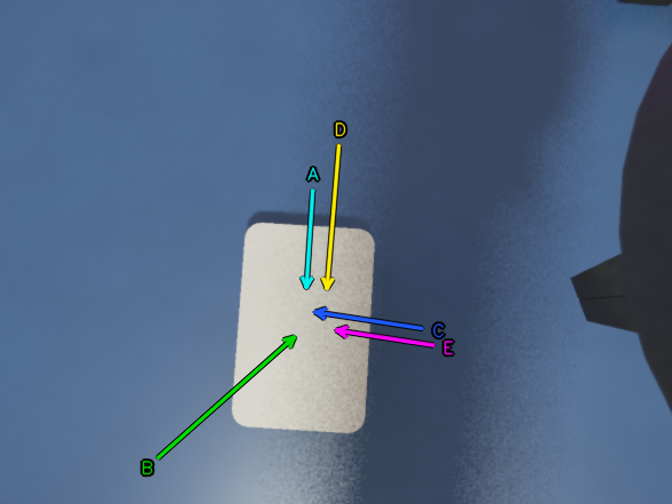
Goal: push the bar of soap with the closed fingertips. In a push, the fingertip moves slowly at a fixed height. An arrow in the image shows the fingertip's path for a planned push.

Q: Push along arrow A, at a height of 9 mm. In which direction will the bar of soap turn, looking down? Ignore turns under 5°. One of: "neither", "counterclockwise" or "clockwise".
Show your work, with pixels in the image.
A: The push goes from (312, 190) to (306, 287).
In the image, it goes mostly down.
The center of mass is at (304, 326).
The push's line passes through the center of mass.
Pushing down, through the center of mass, slides it with almost no turn.
Answer: neither
